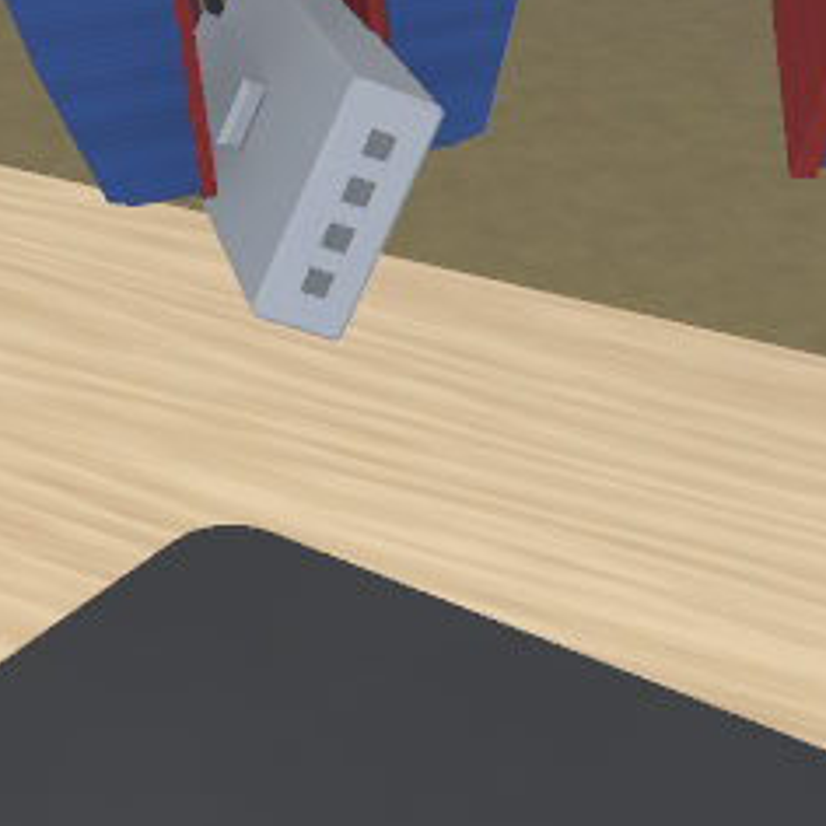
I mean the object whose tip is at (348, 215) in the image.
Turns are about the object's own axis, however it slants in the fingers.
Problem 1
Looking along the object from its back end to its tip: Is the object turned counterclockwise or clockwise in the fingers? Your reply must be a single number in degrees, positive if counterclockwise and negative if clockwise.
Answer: 30
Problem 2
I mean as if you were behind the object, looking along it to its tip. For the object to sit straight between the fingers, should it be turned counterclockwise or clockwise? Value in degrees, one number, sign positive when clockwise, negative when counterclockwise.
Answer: 30
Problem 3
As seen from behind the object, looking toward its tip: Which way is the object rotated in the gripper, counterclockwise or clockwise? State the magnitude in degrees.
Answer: counterclockwise, 30°
